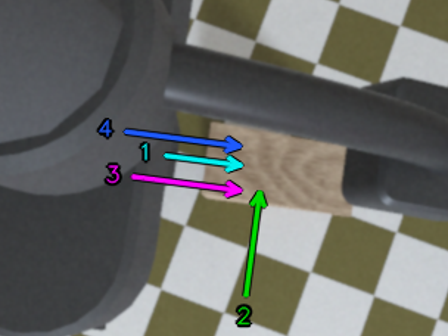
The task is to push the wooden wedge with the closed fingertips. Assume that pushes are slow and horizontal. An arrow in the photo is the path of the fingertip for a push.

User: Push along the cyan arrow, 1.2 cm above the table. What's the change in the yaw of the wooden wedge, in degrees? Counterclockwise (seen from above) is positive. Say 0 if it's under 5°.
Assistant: 0
